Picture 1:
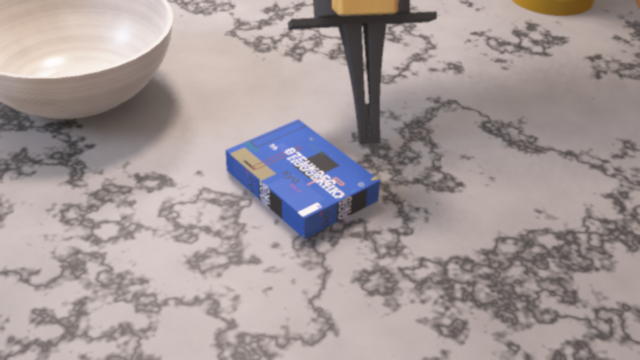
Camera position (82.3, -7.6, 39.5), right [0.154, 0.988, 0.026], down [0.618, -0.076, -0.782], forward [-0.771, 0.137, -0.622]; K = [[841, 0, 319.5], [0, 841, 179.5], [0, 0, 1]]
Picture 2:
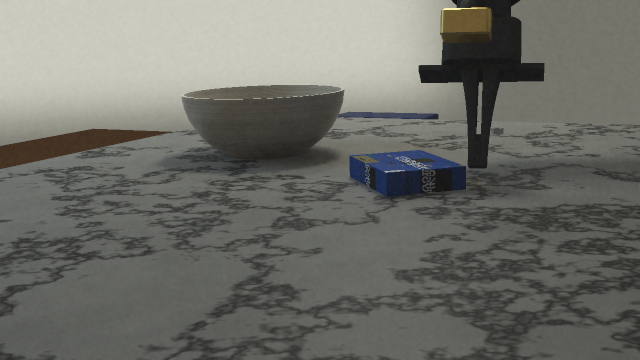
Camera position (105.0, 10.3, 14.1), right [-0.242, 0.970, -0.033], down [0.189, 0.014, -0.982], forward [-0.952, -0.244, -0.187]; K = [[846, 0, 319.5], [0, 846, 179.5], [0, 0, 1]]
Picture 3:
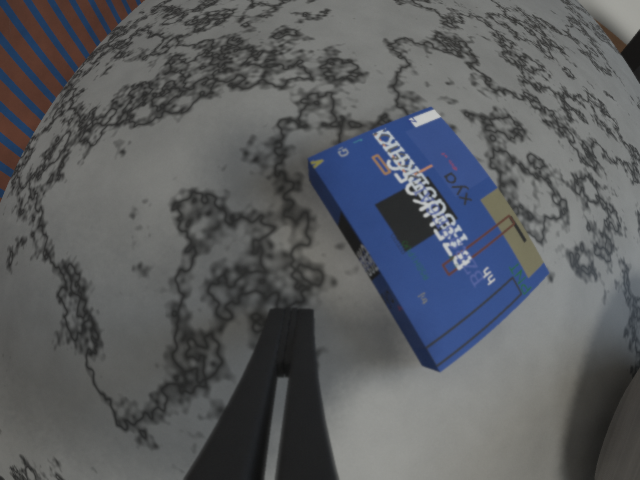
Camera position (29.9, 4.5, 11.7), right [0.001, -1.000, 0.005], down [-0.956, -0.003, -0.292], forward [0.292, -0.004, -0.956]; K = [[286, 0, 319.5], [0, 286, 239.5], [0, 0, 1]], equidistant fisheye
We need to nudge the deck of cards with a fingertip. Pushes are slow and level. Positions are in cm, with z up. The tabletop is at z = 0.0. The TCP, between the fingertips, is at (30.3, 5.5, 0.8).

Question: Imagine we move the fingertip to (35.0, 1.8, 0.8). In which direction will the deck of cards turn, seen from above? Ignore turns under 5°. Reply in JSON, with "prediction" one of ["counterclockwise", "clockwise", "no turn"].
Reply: {"prediction": "clockwise"}
